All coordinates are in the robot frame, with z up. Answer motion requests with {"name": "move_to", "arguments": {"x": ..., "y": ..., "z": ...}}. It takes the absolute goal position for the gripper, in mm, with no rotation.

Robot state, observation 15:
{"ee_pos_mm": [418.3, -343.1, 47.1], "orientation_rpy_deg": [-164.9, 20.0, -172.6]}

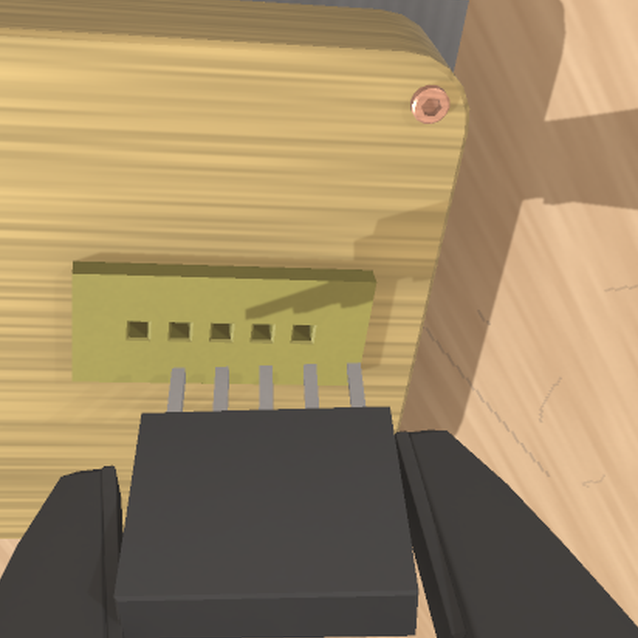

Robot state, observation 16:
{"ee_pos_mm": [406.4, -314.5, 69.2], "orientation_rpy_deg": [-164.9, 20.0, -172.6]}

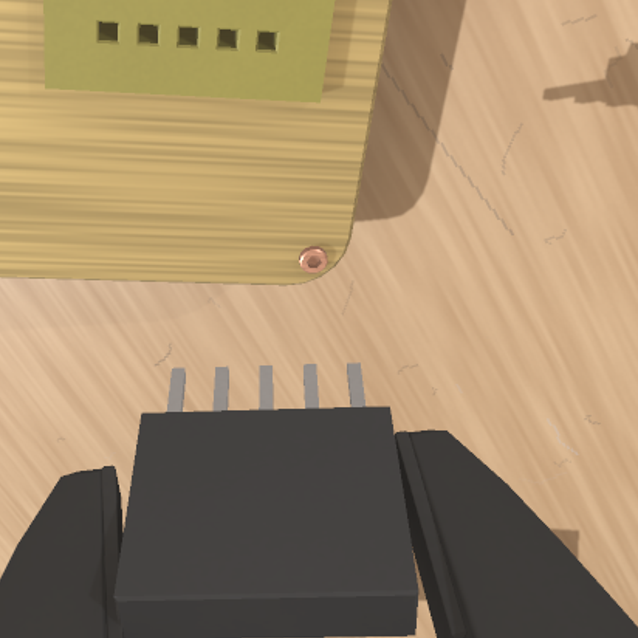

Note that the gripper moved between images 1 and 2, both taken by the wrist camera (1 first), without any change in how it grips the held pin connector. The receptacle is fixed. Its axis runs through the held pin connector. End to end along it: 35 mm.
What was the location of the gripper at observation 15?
[418.3, -343.1, 47.1]
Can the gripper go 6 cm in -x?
{"name": "move_to", "arguments": {"x": 346.4, "y": -314.5, "z": 69.2}}
